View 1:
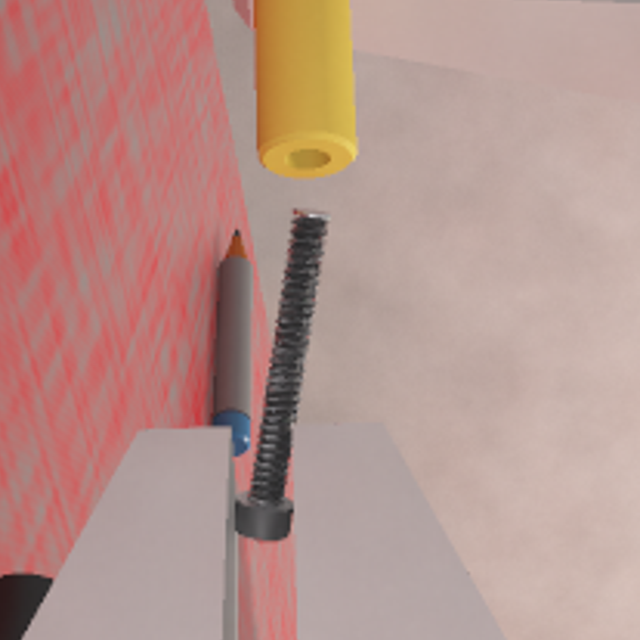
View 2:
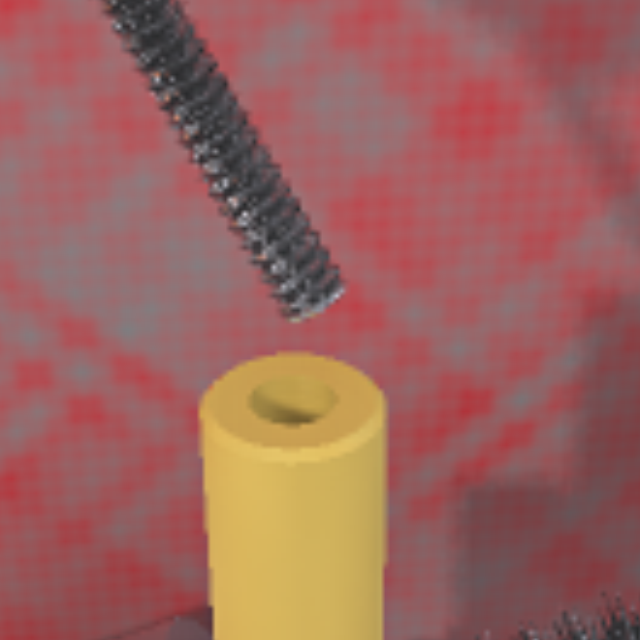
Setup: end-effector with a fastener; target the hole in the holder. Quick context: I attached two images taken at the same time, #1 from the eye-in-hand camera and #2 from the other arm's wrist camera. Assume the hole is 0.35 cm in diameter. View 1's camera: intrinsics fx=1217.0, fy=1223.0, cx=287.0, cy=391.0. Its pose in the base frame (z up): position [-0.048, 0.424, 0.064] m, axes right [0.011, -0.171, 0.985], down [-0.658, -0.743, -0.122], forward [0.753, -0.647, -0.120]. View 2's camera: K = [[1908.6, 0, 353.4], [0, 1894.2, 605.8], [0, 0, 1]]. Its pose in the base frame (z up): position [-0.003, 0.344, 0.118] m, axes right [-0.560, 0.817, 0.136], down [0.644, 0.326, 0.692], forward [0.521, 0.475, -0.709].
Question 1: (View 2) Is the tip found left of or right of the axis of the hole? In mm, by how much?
Right, 1.0 mm

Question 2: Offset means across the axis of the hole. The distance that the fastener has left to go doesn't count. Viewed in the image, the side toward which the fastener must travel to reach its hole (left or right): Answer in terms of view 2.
Left

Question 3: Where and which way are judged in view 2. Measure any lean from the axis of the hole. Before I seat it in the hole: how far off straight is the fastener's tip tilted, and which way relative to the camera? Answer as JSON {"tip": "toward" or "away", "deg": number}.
{"tip": "toward", "deg": 13}

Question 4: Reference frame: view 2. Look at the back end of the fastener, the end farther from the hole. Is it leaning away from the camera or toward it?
Away

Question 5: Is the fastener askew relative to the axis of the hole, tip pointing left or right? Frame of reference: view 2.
Right

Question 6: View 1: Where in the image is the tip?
[312, 211]

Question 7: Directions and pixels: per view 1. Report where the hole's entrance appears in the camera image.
[307, 159]

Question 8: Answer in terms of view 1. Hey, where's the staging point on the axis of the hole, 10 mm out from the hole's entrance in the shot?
[312, 283]

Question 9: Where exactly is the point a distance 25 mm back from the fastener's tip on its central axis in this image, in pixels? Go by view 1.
[261, 524]

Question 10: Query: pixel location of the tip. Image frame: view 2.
[316, 303]

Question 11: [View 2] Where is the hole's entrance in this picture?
[292, 399]

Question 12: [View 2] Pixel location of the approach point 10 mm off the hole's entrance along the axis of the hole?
[287, 179]

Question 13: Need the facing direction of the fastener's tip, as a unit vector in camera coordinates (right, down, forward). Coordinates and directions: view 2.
[0.48, 0.77, 0.42]

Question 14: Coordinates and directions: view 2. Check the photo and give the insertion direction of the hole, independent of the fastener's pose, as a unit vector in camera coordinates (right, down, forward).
[0.00, 0.76, 0.66]

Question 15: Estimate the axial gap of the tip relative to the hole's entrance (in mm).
4.7 mm

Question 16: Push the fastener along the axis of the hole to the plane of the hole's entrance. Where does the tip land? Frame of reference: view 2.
[318, 402]

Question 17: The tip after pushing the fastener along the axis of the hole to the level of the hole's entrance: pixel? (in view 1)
[309, 153]
